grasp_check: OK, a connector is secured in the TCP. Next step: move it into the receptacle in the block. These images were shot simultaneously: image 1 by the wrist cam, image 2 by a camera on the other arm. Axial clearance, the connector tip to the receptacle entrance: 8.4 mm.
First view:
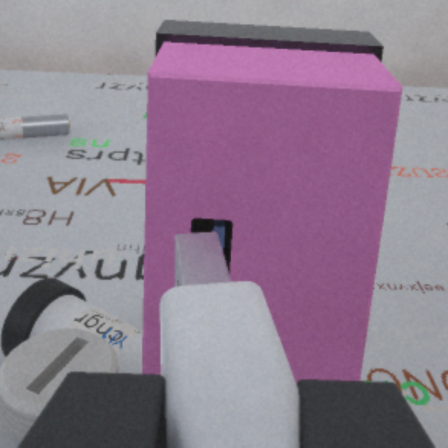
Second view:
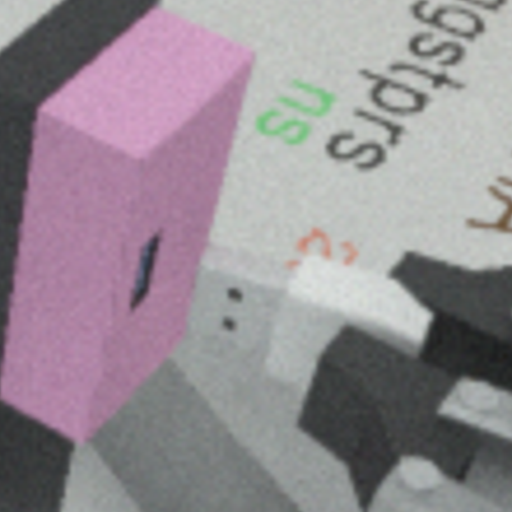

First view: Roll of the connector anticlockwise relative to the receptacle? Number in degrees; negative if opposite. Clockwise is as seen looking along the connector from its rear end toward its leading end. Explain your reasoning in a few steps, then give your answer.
Across its leading end, its midline runs from (175, 284) to (216, 280)
Matched to the receptacle, that would run from (175, 283) to (216, 281)
So it's rolled about 2° anticlockwise
So: +2
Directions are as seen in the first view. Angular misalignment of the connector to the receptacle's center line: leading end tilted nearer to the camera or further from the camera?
Further
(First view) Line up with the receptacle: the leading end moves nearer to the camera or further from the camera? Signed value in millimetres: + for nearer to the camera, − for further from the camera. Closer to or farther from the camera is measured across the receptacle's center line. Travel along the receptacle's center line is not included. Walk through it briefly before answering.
The first view: leading end at (196, 282), receptacle at (209, 264)
The second view: leading end at (197, 285), receptacle at (145, 272)
Let g be the gap along the axis, d the offset away from the first view's camera, and s the offset to the right in the first view
s ≈ -1.3 mm
In the first view it looks 1.9 mm out along the axis: 0.55 g + 0.83 d + 0.01 s = 1.9
In the second view it looks 7.0 mm out along the axis: 0.95 g + 0.2 d + 0.23 s = 7.0
Solving: g = 8.4 mm, d = -3.2 mm
So: -3.2
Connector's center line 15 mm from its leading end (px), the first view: (215, 384)
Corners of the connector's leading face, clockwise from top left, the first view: (174, 233), (217, 230), (216, 328), (175, 332)
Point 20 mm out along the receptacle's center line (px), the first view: (199, 391)
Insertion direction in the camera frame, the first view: [0.03, -0.28, 0.96]
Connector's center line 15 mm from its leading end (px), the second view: (305, 320)
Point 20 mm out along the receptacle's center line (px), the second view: (272, 337)
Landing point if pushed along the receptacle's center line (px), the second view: (144, 258)
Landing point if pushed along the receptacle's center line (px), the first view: (200, 240)
